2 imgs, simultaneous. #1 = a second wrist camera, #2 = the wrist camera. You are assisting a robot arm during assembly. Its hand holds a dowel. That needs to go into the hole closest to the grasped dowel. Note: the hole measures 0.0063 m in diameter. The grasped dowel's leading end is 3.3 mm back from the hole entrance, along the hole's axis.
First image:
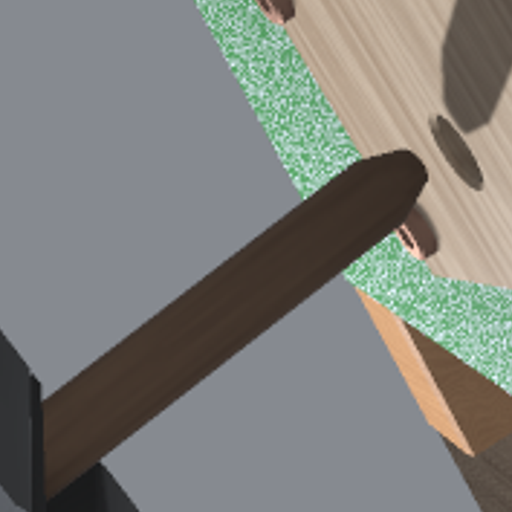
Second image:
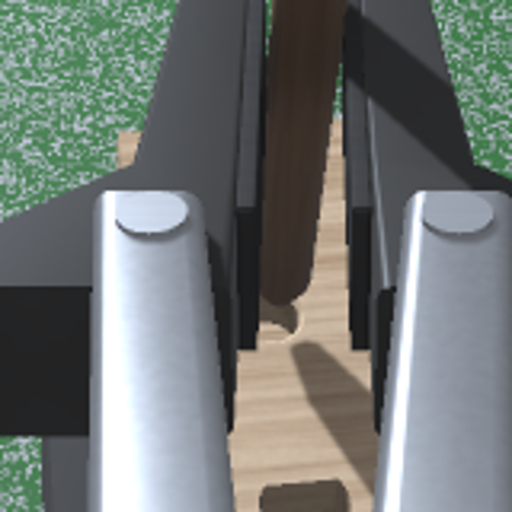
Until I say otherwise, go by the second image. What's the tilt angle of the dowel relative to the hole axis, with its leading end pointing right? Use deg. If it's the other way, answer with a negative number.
0

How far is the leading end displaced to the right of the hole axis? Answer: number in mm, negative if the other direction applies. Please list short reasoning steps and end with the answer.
Leading end at (279, 292), hole at (269, 314)
Gap along the axis ≈ 3.3 mm
Pushed straight in, it lands at (276, 313)
Its miss has a component of 7.7 px right
Scale that way ≈ 9.82 px/mm
Offset = 7.7 / 9.82 = 0.8 mm
Answer: 0.8

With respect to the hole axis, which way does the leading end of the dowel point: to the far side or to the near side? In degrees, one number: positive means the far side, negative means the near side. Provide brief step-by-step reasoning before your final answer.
If it were straight, the dowel would be seen about 41° from end-on
It's seen about 29° from end-on
Its rear end leans 41 - 29 = 12° to the near side, so its leading end points to the far side
Answer: 12
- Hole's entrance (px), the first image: (455, 151)
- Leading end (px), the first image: (413, 165)
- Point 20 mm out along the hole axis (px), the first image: (236, 293)
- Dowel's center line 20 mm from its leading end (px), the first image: (214, 319)
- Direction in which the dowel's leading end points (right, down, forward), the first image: [0.78, -0.60, 0.16]
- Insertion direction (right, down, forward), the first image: [0.84, -0.54, -0.03]
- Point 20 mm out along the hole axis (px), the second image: (283, 177)
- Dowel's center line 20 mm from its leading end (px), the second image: (290, 186)
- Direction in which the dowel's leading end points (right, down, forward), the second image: [-0.06, 0.64, 0.76]
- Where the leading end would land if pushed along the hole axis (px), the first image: (449, 142)
